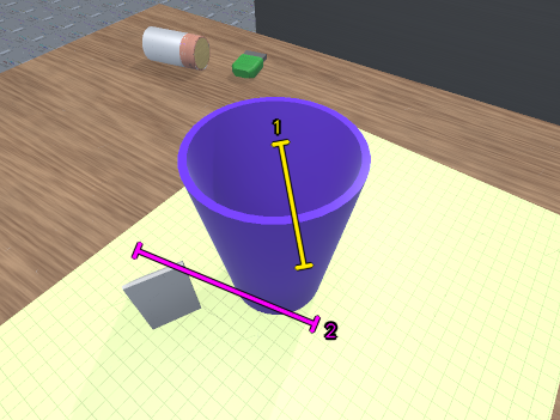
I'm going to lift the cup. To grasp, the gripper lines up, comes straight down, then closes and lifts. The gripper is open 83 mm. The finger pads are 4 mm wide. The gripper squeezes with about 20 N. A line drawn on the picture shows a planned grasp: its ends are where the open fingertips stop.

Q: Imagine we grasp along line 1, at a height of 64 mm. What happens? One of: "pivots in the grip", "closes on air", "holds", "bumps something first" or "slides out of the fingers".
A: bumps something first
